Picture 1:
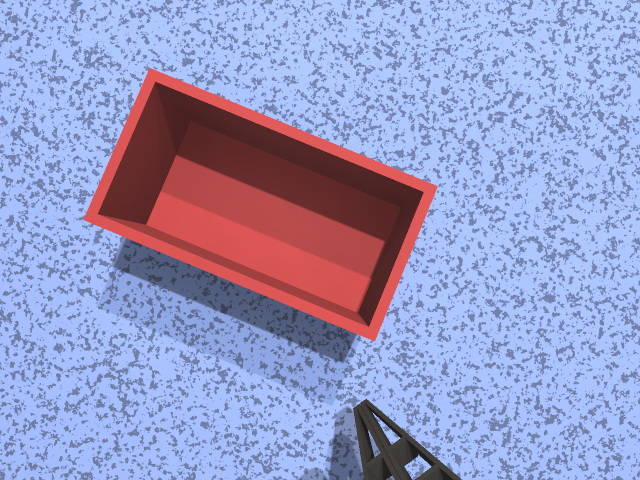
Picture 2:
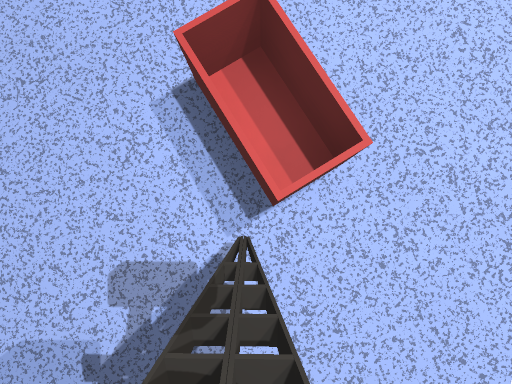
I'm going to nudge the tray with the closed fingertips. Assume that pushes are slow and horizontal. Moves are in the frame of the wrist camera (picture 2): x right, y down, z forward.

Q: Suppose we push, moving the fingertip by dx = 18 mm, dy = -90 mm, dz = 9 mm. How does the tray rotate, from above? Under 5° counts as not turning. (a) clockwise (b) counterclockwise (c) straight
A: b

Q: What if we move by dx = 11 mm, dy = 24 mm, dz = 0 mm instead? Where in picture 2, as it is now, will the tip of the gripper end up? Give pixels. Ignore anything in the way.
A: [261, 279]

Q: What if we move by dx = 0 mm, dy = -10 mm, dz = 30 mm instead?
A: [245, 219]

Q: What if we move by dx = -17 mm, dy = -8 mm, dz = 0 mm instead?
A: [215, 228]
